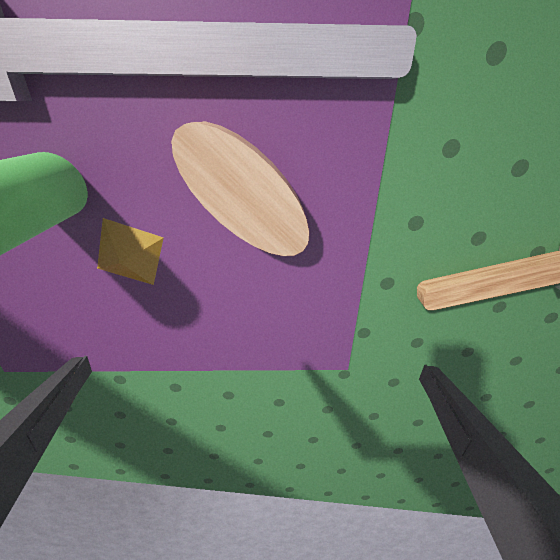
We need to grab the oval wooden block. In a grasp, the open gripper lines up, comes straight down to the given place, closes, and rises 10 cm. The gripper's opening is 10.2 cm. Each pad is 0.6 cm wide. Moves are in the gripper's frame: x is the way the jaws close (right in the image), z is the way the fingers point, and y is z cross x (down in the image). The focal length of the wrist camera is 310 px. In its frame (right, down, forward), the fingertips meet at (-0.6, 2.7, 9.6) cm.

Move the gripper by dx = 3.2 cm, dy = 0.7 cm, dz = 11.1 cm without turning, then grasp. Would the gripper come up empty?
Yes.

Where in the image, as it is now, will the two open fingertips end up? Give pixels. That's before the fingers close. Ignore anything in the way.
(234, 245) and (393, 252)

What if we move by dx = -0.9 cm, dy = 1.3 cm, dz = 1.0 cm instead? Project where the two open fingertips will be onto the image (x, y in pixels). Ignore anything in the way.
(86, 369) and (376, 376)

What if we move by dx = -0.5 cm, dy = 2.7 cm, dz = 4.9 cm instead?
(145, 330) and (354, 336)
